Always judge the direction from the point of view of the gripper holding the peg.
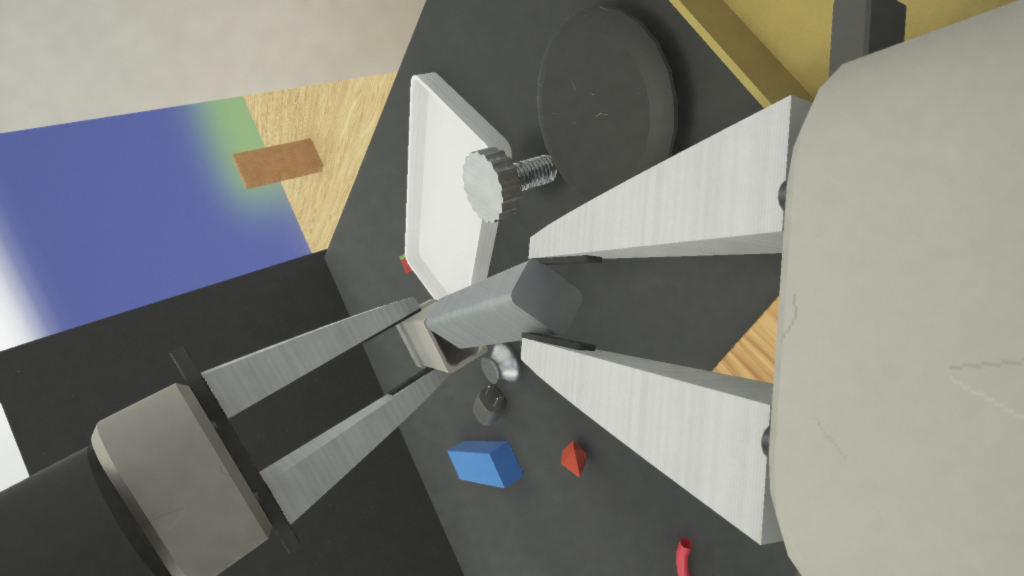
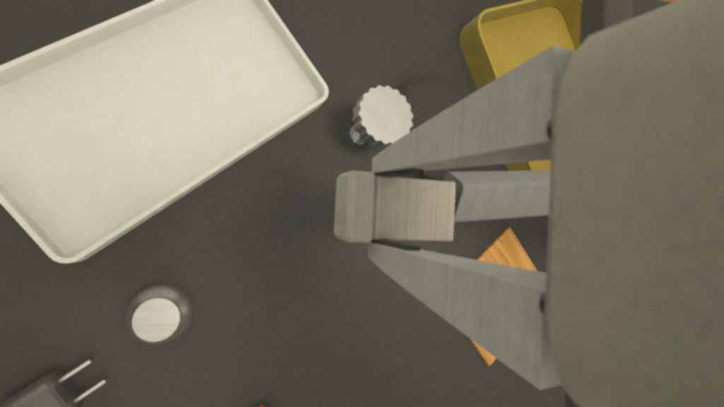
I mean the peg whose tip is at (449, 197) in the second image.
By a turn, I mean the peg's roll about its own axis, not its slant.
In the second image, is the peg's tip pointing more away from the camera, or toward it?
Toward
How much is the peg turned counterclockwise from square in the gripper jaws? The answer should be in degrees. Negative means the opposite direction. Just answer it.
-29
